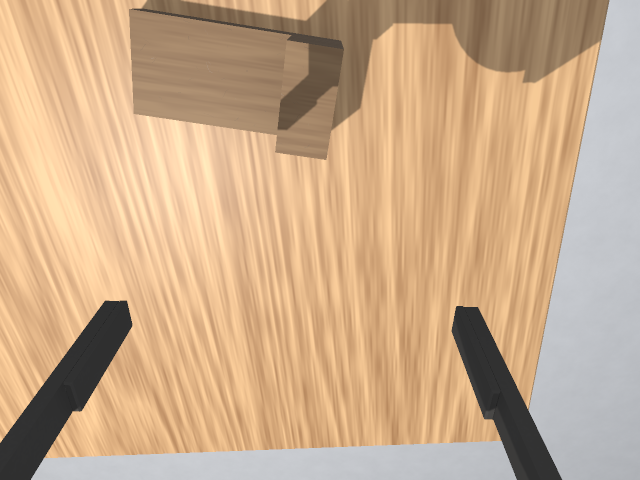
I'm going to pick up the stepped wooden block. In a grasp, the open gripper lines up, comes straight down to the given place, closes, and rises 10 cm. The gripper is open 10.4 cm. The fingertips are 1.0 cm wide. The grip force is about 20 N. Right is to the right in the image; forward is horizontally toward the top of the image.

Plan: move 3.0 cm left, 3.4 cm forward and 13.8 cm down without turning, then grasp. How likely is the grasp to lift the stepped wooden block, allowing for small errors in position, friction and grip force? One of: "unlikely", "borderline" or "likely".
likely

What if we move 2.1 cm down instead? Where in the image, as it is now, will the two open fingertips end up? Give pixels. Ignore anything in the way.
[153, 276] and [438, 281]

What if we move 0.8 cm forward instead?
[125, 291] and [456, 297]
